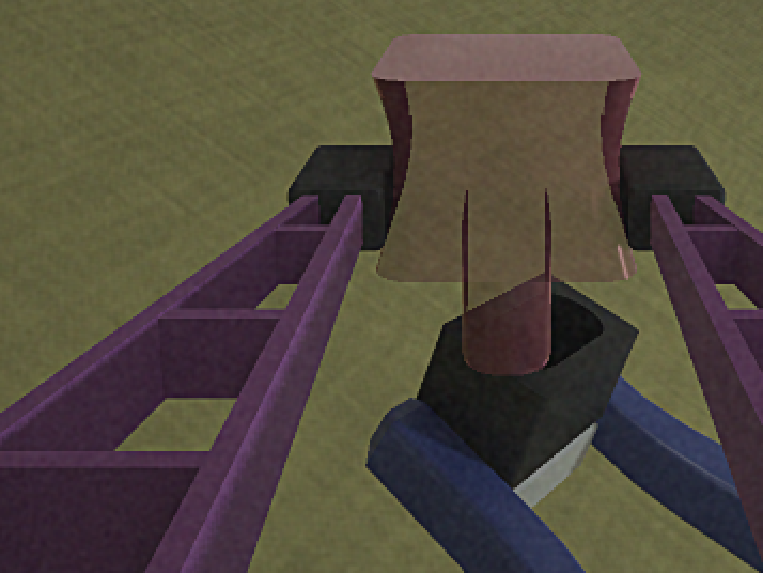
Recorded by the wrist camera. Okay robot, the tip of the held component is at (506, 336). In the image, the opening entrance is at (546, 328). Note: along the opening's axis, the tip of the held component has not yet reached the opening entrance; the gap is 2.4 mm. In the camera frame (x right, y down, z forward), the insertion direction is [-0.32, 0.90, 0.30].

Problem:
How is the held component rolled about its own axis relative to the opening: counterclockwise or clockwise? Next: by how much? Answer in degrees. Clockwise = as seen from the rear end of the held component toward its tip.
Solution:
counterclockwise, 32°
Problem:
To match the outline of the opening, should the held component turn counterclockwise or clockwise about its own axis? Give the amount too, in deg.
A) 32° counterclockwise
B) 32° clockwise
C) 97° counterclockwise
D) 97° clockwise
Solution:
B
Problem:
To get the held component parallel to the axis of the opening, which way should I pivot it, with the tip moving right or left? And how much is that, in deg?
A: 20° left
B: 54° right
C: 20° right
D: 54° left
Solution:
A
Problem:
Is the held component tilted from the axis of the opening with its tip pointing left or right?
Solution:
right
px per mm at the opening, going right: 7.9
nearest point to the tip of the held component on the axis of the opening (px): (552, 312)
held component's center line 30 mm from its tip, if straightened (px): (595, 110)
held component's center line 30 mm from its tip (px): (506, 87)
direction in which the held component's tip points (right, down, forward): [0.00, 0.98, 0.20]
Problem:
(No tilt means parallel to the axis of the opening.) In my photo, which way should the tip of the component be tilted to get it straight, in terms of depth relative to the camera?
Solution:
Away from the camera
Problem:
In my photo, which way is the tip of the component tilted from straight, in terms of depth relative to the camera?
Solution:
Toward the camera
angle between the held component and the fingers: 90°
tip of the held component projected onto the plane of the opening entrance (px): (499, 353)
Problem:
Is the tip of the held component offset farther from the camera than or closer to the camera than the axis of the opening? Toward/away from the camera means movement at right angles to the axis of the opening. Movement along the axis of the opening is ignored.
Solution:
closer
